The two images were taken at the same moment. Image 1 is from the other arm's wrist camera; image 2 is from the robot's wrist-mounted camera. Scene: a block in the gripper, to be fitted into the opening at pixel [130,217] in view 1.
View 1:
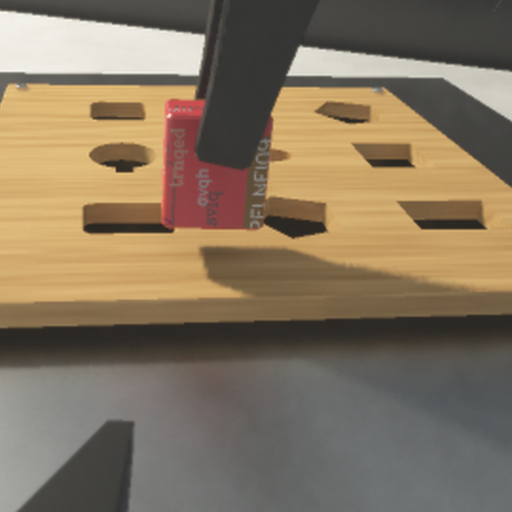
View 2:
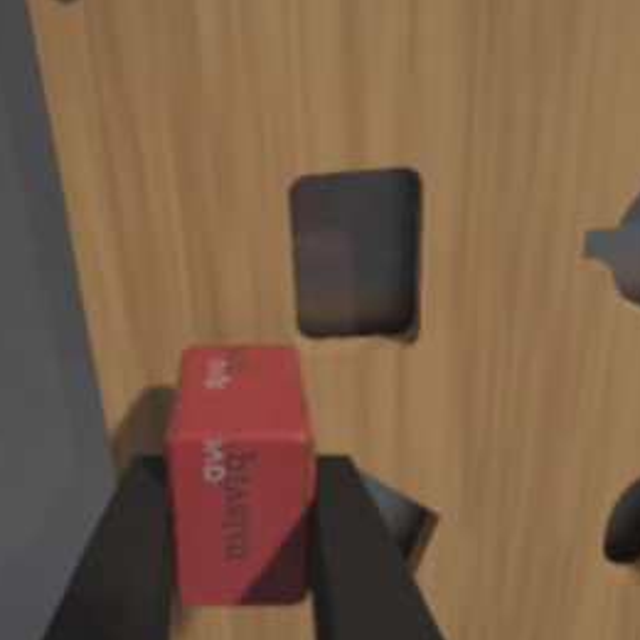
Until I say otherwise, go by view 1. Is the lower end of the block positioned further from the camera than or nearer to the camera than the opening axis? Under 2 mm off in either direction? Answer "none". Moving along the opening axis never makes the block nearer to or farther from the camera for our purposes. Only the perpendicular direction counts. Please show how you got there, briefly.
View 1: leading end at (210, 216), opening at (130, 217)
View 2: leading end at (240, 422), opening at (356, 266)
Let g be the gap along the axis, d the offset away from view 1's camera, and s the offset to the right in view 1
s ≈ 17.6 mm
In view 1 it looks 0.4 mm out along the axis: 0.89 g + 0.46 d - 0.03 s = 0.4
In view 2 it looks -16.8 mm across the axis (right is positive): 0.96 d - 0.27 s = -16.8
Solving: g = 7.5 mm, d = -12.6 mm
Answer: nearer
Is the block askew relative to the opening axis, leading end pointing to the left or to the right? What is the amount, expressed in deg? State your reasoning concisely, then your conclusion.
Leading end at (210, 216)
10 mm back along its center line: (213, 171)
If it were straight, that would be at (214, 172)
The difference has a component of 0.4 px to the left
At about 4.94 px/mm, that's 0.4 / 4.94 = 0.1 mm
Its tail end leans asin(0.1 / 10) = 1° that way, so its leading end points to the right
Answer: right, 1°
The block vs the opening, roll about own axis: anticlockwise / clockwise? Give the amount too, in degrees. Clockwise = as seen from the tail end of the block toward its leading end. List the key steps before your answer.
Across its leading end, its midline runs from (164, 215) to (256, 217)
Matched to the opening, that would run from (165, 217) to (255, 216)
So it's rolled about 4° clockwise
Answer: clockwise, 4°
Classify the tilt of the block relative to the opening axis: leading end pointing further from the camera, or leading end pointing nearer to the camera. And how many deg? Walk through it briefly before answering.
Leading end at (210, 216)
10 mm back along its center line: (213, 171)
If it were straight, that would be at (214, 172)
The difference has a component of 1.4 px further from the camera
At about 1.97 px/mm, that's 1.4 / 1.97 = 0.7 mm
Its tail end leans asin(0.7 / 10) = 4° that way, so its leading end points nearer to the camera
Answer: nearer, 4°
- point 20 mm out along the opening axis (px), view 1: (131, 135)
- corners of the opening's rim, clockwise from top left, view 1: (82, 203), (173, 202), (180, 232), (82, 234)
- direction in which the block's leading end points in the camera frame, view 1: [-0.03, 0.91, 0.40]
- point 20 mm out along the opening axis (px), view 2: (366, 325)
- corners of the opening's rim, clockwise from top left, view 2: (286, 176), (424, 164), (419, 349), (295, 356)
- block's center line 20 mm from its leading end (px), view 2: (241, 510)
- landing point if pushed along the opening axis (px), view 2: (244, 396)
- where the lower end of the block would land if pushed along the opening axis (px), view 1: (208, 247)
